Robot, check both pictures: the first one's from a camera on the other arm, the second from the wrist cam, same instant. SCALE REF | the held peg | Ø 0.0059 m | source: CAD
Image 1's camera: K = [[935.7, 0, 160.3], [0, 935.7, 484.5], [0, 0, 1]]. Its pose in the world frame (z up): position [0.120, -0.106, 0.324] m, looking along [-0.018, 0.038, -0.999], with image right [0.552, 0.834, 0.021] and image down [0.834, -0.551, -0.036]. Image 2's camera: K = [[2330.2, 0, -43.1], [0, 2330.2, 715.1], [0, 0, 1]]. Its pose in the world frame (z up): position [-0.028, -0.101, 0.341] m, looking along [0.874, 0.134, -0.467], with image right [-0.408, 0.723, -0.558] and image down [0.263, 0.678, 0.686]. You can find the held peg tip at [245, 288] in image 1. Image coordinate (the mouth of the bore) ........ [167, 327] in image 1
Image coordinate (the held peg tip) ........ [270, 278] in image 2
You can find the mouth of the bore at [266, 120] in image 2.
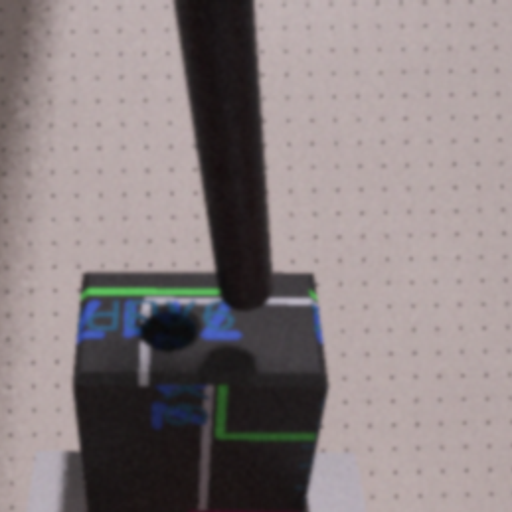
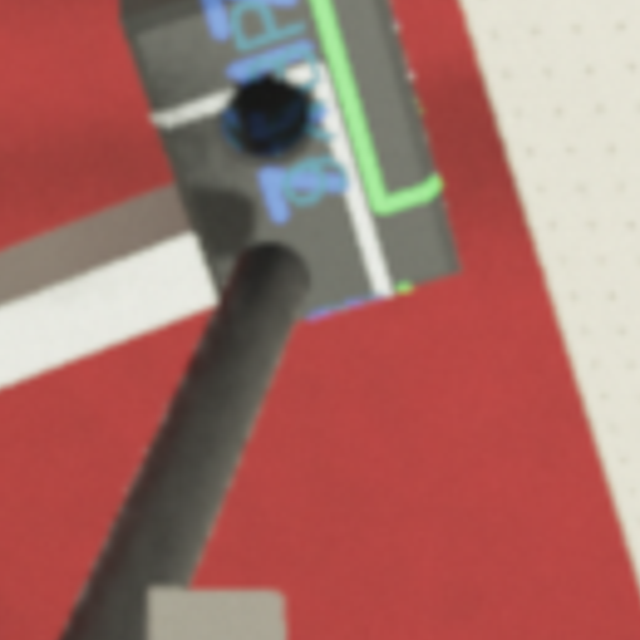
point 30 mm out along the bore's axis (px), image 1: [167, 80]
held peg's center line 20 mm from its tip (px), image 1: [230, 149]
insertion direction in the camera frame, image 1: [0.01, 0.60, 0.80]
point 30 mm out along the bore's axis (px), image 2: [296, 322]
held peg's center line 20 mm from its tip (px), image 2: [217, 401]
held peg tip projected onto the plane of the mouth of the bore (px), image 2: [263, 226]
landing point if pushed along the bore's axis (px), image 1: [241, 344]

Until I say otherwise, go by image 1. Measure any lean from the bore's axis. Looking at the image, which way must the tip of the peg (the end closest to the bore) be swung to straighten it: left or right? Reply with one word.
left

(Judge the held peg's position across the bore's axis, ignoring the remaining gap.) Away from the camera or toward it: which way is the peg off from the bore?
toward

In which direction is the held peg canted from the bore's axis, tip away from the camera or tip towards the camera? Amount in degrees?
13 deg away

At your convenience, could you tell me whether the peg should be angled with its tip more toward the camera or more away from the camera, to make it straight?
Toward

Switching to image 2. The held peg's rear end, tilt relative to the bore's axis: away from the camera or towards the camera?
towards

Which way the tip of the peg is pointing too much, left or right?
It points too much to the right.

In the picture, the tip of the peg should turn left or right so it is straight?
left
